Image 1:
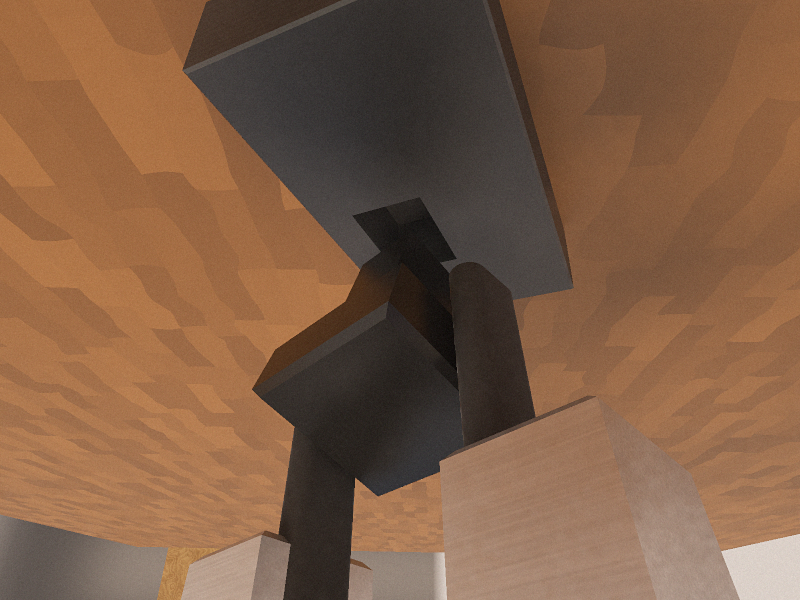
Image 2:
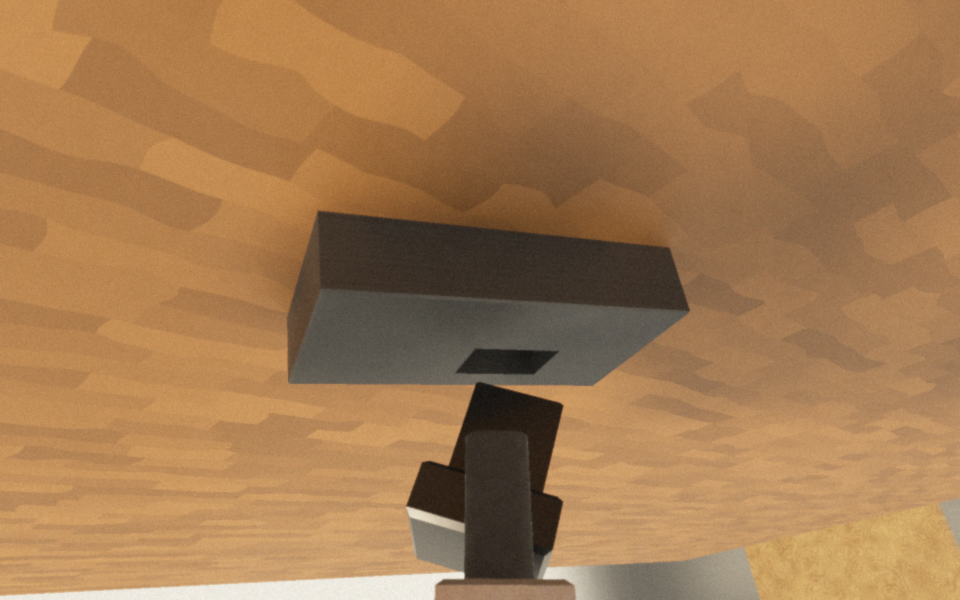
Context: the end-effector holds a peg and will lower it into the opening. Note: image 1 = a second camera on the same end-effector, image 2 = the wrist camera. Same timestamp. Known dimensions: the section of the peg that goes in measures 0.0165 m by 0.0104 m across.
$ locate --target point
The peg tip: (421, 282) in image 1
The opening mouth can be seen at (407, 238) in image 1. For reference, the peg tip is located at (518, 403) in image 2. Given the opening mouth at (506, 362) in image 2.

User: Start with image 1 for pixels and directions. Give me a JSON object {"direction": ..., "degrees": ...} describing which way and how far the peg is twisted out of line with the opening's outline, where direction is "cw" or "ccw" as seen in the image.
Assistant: {"direction": "ccw", "degrees": 21}
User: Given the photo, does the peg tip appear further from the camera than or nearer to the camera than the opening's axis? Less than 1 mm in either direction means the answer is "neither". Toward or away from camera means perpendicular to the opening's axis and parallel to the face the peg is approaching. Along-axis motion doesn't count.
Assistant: nearer
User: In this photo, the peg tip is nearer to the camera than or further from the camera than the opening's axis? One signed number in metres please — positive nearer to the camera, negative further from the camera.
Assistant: 0.0014
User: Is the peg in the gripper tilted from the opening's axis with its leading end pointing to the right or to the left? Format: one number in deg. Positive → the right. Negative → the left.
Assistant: 9
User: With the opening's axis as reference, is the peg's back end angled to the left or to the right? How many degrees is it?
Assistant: left, 9 degrees
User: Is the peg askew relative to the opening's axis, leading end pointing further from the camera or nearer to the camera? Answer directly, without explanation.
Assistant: further
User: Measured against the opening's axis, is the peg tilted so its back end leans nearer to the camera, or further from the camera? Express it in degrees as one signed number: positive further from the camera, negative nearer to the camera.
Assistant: -25
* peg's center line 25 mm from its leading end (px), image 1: (389, 391)
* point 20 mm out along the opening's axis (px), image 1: (405, 343)
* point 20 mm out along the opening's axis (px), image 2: (523, 460)
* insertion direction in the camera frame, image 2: [-0.14, -0.88, 0.46]
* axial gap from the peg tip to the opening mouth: 0.0098 m
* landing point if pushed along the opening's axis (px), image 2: (510, 356)
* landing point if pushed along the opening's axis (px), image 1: (421, 233)
